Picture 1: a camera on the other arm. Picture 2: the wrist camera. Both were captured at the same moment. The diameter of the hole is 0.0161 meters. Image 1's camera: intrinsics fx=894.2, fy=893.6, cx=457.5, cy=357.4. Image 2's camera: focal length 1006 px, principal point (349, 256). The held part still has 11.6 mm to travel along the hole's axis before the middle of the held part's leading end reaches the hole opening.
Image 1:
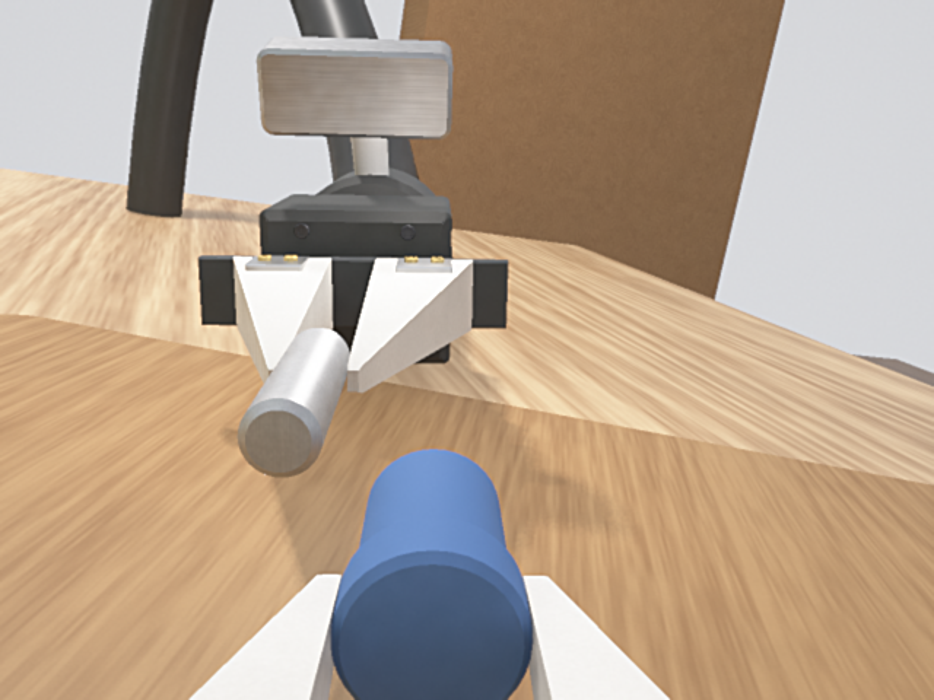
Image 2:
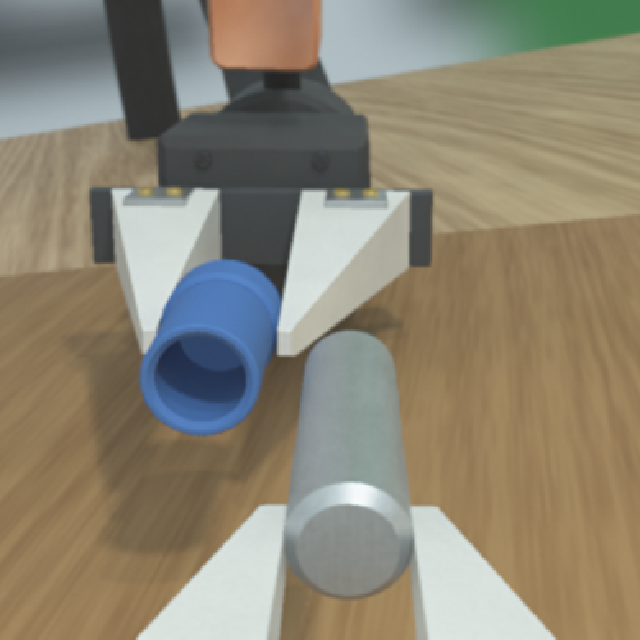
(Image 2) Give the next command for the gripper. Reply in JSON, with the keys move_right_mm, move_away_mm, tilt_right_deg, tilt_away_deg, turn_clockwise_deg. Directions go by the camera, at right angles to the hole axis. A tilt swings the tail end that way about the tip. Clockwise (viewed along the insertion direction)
{"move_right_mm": -24.1, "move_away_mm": 12.2, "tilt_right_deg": 0, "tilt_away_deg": 0, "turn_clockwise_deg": 0}
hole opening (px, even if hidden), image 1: (433, 510)
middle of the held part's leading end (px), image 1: (278, 441)
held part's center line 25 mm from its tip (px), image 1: (300, 396)
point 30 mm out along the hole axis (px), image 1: (434, 444)
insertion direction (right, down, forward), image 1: [0.02, 0.25, -0.97]
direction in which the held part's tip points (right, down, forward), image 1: [0.02, 0.26, -0.96]
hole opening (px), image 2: (199, 381)
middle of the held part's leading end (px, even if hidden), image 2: (350, 369)
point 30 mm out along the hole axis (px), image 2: (168, 460)
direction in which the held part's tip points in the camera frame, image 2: [0.00, -0.25, 0.97]
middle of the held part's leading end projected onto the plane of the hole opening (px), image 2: (350, 345)
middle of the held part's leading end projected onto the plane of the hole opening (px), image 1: (265, 467)

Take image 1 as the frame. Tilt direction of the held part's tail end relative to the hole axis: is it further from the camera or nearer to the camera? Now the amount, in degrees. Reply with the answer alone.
0°
